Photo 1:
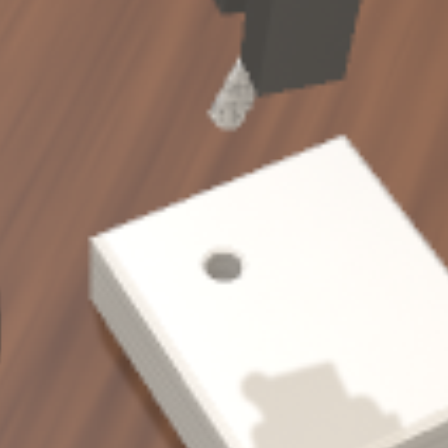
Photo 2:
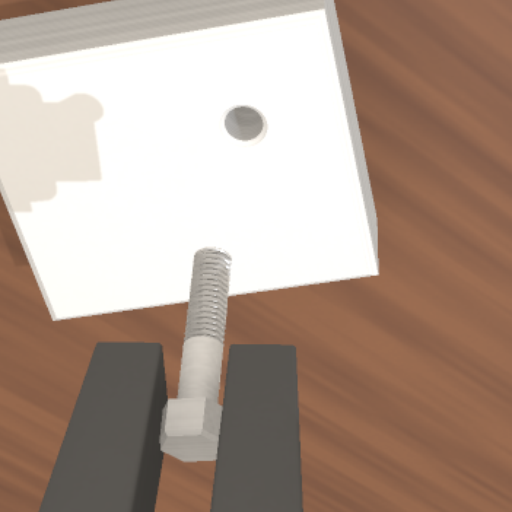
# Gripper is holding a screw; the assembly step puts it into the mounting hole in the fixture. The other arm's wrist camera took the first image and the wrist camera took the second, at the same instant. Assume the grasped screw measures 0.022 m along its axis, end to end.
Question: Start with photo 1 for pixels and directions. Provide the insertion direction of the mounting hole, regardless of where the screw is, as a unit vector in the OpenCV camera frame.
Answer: [-0.07, 0.59, 0.80]
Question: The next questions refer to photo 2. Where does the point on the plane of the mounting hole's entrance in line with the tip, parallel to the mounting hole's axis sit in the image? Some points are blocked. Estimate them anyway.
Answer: [235, 114]
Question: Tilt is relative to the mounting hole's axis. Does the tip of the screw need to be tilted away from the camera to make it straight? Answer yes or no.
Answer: yes
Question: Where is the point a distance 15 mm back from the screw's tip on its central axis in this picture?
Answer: [199, 386]
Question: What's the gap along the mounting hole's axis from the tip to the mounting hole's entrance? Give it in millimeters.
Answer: 29.8 mm
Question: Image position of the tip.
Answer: [213, 257]
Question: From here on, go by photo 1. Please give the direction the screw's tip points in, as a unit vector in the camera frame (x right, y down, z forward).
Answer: [-0.40, 0.62, 0.68]
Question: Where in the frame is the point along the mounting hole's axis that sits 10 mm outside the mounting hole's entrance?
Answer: [227, 215]
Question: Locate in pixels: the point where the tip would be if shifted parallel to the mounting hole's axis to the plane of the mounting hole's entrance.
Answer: [214, 272]
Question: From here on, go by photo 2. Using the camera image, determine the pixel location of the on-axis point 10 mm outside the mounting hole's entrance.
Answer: [237, 169]
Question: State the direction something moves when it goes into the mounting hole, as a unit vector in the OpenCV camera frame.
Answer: [0.02, -0.61, 0.79]
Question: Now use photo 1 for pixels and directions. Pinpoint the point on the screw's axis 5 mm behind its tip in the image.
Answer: [241, 88]
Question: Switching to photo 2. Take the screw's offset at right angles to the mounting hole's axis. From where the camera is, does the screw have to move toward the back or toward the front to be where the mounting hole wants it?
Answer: back
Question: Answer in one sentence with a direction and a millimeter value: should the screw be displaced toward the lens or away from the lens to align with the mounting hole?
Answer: It should be displaced 1.4 mm away from the lens.
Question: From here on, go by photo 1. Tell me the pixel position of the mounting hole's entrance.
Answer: [223, 264]
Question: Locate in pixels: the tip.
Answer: [224, 118]
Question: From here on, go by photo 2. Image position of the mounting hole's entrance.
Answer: [243, 126]
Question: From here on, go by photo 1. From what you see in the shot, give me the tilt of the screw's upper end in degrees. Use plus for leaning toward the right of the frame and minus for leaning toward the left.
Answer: 19°
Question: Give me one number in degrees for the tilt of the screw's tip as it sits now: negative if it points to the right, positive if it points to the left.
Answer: +19°
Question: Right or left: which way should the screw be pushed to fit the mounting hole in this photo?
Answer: It should be pushed to the right.
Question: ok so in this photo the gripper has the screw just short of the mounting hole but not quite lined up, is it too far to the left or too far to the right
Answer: too far to the left
